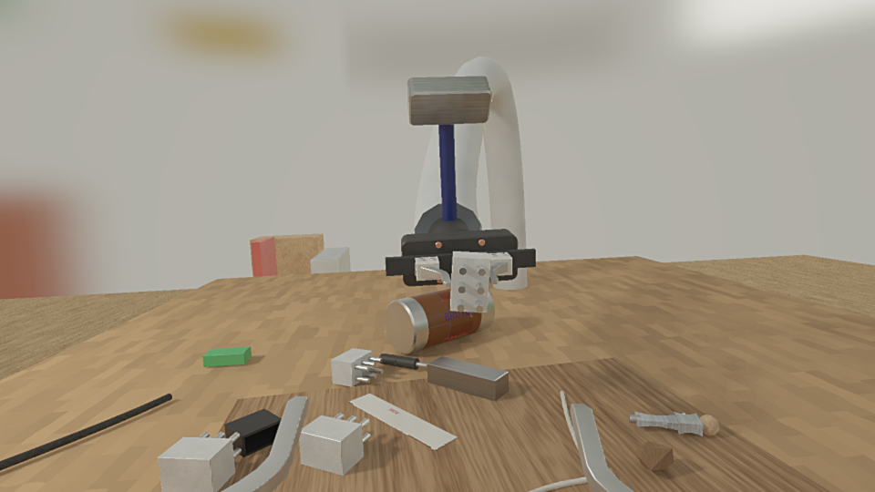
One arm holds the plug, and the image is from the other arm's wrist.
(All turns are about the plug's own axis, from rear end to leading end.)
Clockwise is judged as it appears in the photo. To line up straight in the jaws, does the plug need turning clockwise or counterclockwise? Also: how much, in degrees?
6° counterclockwise
